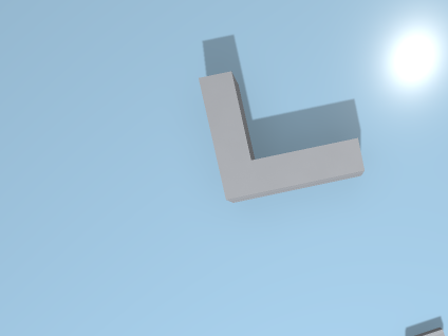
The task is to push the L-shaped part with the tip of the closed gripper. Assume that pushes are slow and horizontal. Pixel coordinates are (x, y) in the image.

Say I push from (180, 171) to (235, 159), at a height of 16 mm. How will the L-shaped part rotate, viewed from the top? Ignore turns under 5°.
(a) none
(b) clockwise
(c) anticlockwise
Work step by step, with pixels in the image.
In the image, it goes mostly right.
The center of mass is at (268, 153).
The push's line passes through the center of mass.
Pushing right, through the center of mass, slides it with almost no turn.
Answer: a
